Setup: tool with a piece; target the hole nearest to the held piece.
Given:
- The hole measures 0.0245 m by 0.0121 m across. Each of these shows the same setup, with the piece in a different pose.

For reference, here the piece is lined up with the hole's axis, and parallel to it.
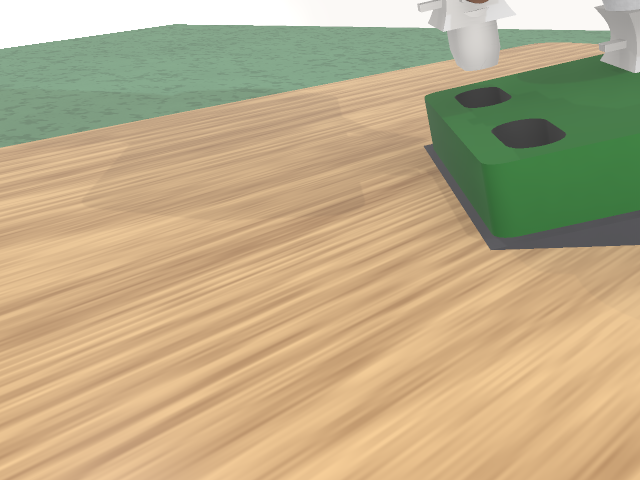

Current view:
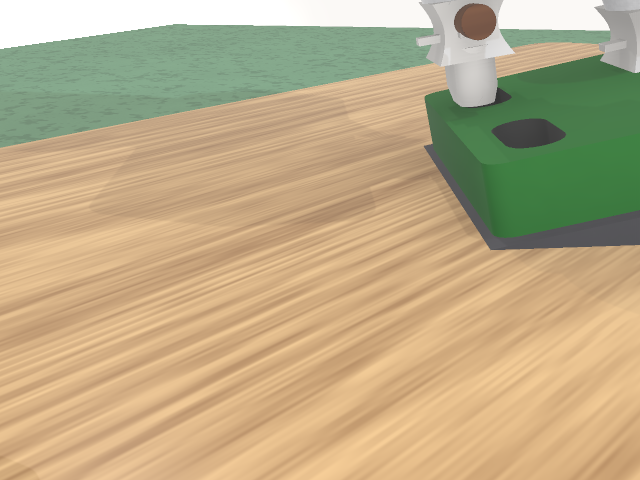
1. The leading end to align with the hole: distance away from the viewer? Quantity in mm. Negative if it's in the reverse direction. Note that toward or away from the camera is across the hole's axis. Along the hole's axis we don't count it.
5

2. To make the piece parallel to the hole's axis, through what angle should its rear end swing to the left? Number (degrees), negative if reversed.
2

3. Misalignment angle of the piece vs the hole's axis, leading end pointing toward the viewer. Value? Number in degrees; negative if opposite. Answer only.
2

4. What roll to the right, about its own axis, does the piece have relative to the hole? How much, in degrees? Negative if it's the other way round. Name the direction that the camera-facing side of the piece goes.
0

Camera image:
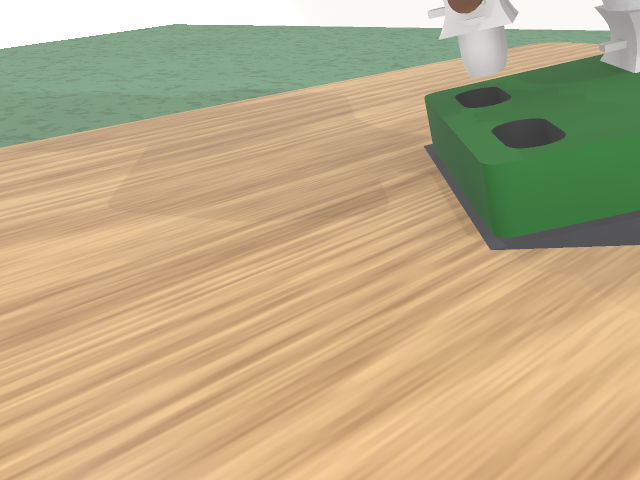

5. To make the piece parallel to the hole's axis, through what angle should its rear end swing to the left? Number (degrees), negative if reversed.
-2

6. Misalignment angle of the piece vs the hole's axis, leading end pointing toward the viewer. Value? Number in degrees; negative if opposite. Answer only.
2

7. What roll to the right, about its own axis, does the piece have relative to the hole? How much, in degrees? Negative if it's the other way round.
-17

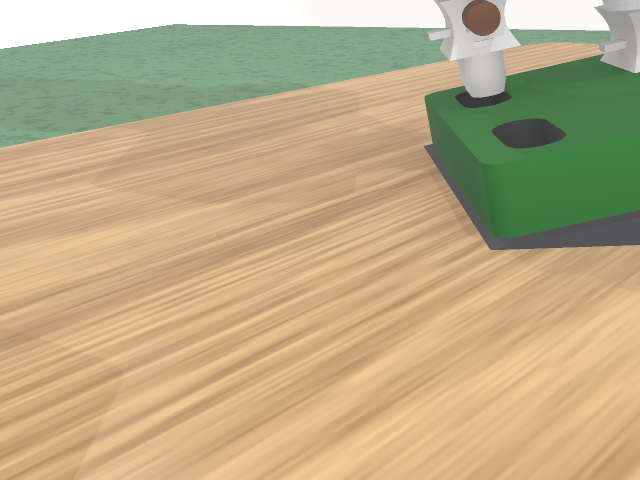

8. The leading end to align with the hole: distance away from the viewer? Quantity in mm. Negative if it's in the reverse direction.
-6

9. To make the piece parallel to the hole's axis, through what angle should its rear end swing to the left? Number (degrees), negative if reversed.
0

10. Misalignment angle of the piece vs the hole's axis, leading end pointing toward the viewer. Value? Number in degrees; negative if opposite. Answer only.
0

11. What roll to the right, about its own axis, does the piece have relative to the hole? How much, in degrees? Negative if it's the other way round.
-3
